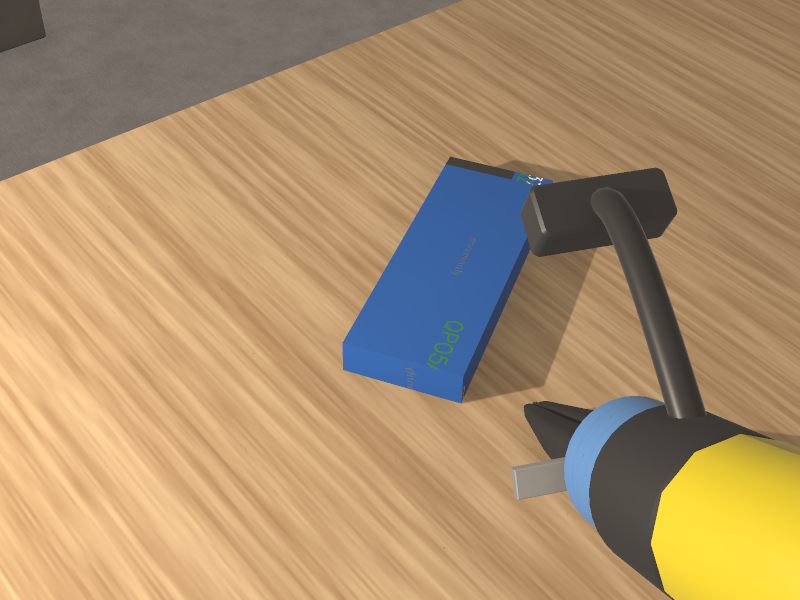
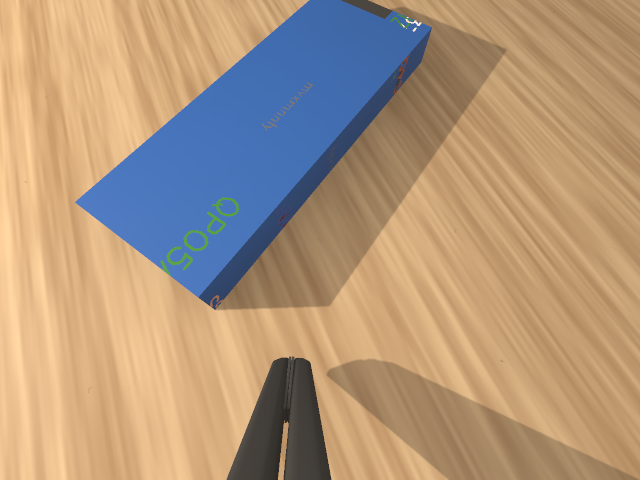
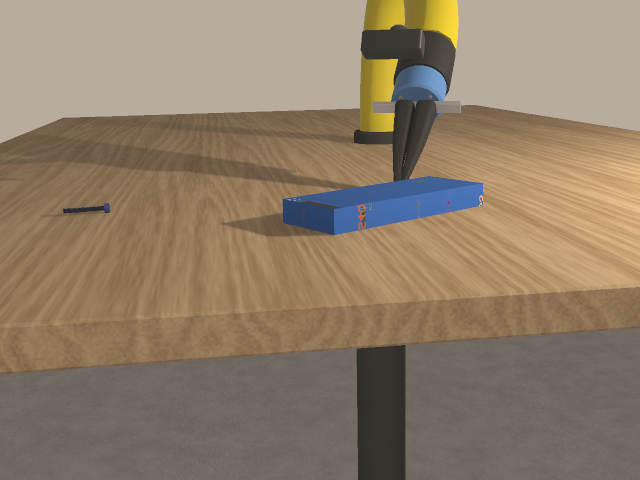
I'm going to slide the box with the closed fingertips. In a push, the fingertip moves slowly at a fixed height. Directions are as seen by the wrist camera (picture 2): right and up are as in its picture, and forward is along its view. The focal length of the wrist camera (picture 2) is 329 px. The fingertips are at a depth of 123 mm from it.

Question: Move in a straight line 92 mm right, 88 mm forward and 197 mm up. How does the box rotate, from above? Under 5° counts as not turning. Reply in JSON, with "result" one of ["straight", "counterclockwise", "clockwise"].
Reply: {"result": "straight"}

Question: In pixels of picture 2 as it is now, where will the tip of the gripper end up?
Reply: (446, 5)

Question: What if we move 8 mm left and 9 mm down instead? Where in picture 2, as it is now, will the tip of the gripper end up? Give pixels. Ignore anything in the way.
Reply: (270, 387)

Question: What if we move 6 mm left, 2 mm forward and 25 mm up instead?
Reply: (276, 295)
